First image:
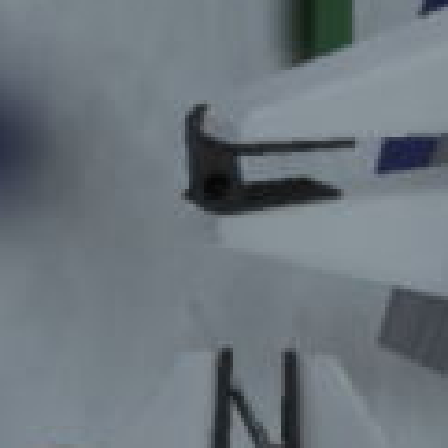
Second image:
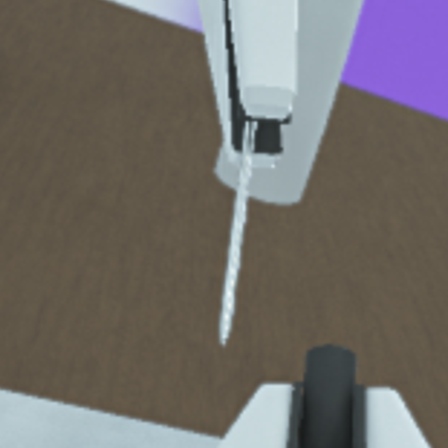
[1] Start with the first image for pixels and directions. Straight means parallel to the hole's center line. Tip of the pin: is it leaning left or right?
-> Left.
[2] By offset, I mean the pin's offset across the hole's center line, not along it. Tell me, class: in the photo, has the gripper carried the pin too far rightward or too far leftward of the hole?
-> It has carried it too far leftward.
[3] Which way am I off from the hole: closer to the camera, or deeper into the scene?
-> Deeper into the scene.
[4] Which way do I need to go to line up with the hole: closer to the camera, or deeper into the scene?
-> Closer to the camera.
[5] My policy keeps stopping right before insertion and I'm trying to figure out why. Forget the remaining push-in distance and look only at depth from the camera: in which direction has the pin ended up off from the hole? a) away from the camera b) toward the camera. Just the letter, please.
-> a
